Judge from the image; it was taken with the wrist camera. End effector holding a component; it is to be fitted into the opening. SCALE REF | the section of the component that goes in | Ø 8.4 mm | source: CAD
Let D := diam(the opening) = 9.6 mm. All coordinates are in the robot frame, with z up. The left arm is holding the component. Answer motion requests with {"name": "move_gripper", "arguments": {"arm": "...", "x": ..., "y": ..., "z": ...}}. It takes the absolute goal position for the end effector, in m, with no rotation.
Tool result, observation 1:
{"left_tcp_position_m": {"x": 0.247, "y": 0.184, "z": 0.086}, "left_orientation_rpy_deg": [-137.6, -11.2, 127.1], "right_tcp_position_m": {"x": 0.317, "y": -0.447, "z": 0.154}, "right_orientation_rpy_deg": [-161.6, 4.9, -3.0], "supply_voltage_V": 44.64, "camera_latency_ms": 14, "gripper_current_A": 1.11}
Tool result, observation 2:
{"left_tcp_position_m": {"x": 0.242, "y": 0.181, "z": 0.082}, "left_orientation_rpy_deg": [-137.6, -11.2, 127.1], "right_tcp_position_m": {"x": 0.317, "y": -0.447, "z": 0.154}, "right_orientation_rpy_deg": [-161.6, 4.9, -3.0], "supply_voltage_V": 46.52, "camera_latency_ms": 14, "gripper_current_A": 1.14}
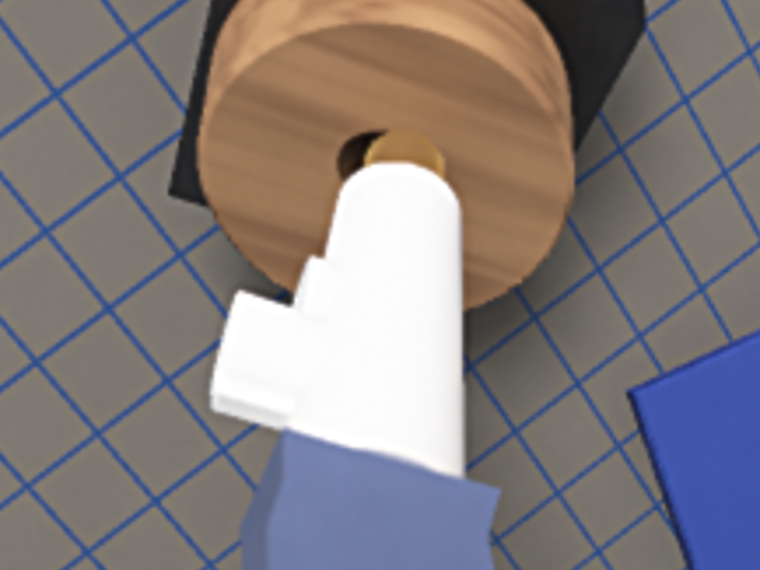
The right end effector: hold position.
{"name": "move_gripper", "arguments": {"arm": "right", "x": 0.317, "y": -0.447, "z": 0.154}}
